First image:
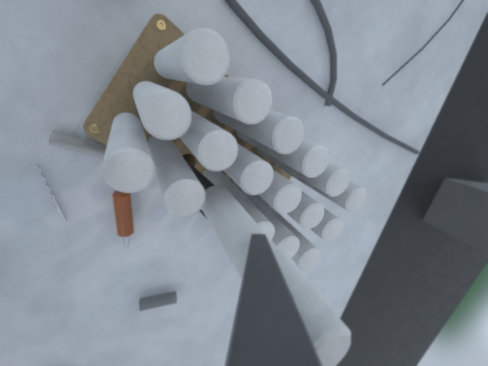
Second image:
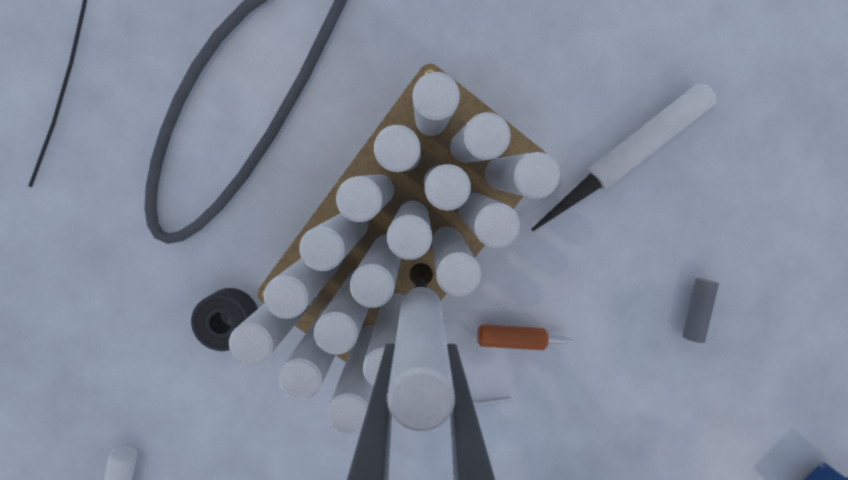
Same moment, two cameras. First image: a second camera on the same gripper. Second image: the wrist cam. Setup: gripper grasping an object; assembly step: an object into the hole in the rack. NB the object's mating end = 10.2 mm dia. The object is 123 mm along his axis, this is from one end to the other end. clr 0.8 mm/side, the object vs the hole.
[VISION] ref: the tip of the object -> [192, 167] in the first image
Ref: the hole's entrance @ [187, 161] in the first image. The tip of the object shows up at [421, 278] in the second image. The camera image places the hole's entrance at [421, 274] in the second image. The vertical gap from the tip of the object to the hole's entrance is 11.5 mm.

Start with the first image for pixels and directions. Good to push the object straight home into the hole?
Yes. It's lined up and straight, so guide it straight in.
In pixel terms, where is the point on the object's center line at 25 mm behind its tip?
[202, 182]
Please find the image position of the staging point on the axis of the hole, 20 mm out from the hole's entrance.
[194, 172]
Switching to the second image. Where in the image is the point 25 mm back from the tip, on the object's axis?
[421, 292]
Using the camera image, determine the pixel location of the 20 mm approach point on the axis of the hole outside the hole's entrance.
[421, 283]
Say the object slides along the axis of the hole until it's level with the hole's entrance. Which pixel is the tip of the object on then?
[421, 273]
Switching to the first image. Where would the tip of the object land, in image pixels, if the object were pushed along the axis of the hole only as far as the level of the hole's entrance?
[188, 161]
